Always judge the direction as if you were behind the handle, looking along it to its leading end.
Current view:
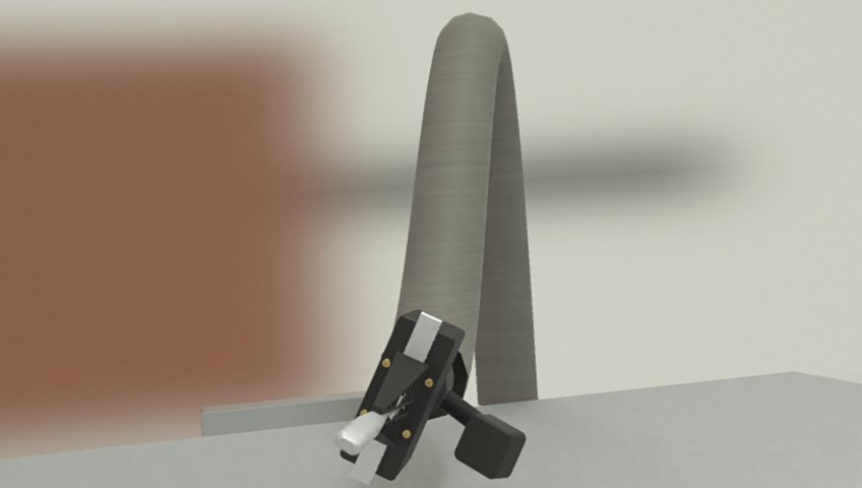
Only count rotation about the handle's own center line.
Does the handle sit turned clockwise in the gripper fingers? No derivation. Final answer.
no
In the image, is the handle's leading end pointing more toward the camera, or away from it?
toward
